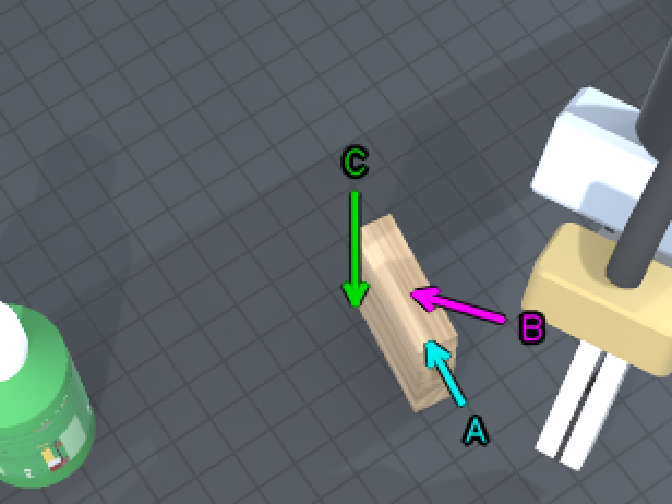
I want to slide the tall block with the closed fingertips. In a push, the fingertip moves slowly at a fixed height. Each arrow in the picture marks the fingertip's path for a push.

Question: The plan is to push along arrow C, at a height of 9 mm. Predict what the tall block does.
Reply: It slides, and turns counterclockwise by about 20° (seen from above).
